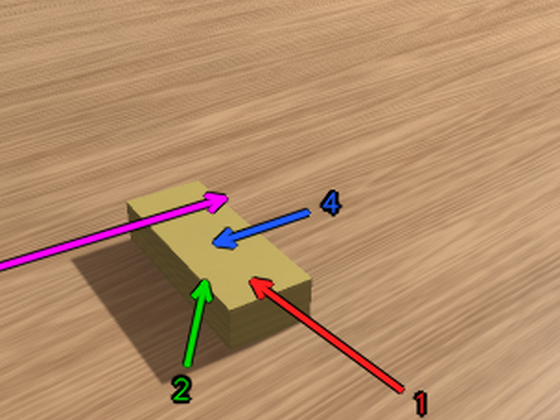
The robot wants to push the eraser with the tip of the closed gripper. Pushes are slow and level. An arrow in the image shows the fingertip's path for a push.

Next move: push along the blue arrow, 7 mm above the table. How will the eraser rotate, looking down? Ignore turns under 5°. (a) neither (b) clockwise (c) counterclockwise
c
